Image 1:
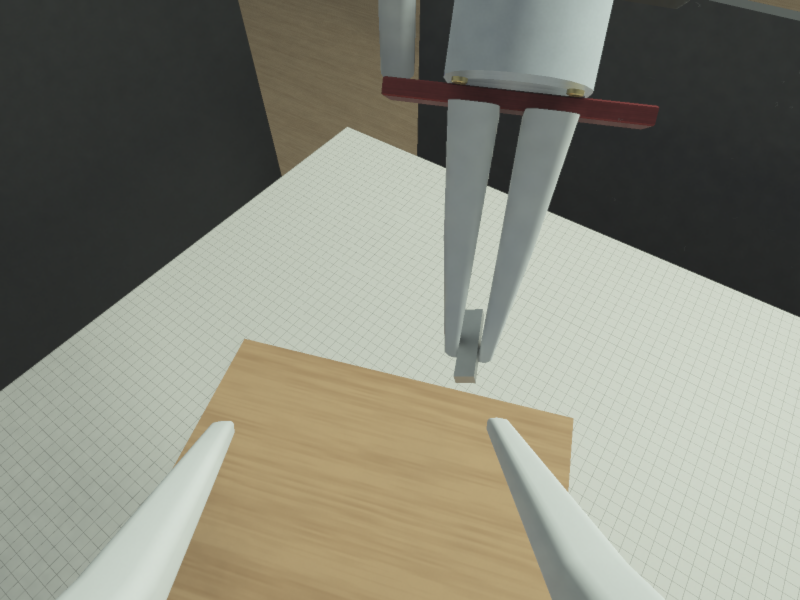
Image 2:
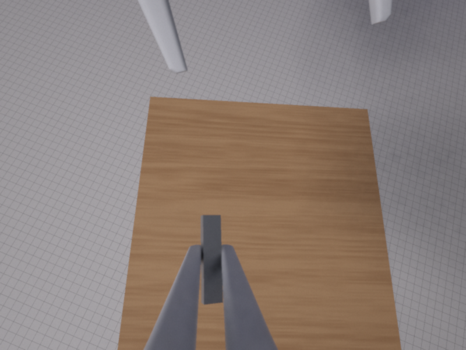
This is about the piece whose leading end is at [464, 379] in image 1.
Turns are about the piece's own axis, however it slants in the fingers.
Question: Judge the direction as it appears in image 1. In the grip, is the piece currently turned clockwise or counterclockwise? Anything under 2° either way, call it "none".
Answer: Counterclockwise
